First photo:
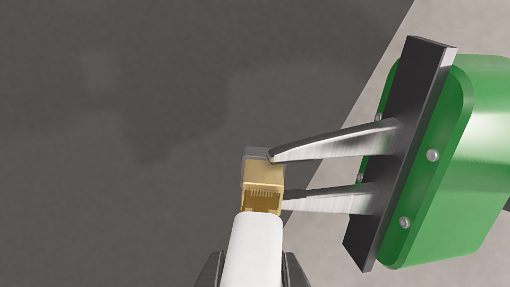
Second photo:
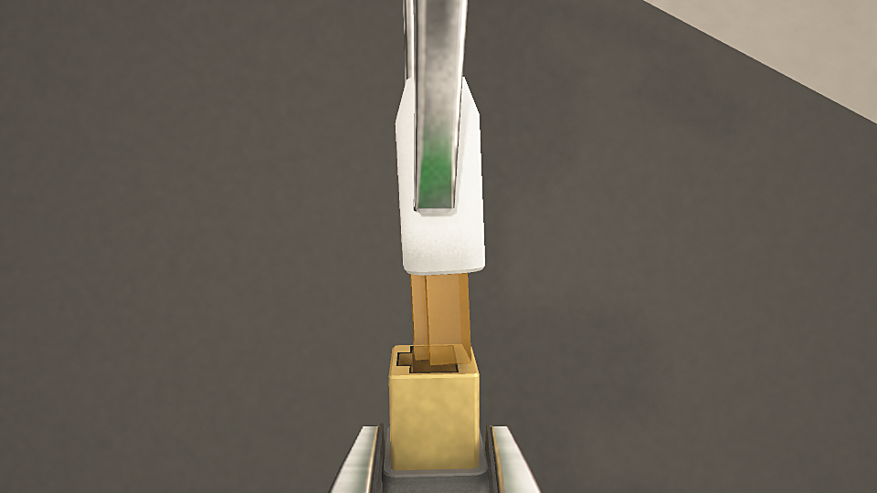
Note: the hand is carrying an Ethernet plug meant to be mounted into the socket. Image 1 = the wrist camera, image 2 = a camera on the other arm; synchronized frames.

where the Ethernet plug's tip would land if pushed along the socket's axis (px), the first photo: (262, 195)
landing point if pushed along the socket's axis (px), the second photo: (447, 358)
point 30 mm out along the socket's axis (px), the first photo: (259, 267)

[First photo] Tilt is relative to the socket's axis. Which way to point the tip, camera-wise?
Away from the camera.

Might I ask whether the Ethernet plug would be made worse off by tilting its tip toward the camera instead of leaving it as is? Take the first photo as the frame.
Yes
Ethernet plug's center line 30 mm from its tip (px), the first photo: (253, 265)
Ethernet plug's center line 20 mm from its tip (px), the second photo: (441, 238)
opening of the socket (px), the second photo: (432, 358)

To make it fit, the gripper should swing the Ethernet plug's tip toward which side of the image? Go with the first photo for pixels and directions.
Left

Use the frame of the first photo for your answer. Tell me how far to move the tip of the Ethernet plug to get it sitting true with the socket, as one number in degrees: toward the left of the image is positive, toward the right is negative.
4°
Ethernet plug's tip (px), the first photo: (262, 196)
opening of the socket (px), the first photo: (261, 200)
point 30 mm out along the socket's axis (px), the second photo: (431, 181)

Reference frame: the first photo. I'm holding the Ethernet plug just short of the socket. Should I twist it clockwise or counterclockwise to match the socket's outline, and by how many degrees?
Clockwise, 4 degrees.

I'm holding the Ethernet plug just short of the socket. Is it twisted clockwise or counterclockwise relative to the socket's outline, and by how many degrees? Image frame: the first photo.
Counterclockwise, 4 degrees.

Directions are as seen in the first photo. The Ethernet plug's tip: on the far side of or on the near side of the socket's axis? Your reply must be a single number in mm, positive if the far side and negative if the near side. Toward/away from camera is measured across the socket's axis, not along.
-2.4
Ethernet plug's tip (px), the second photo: (447, 354)
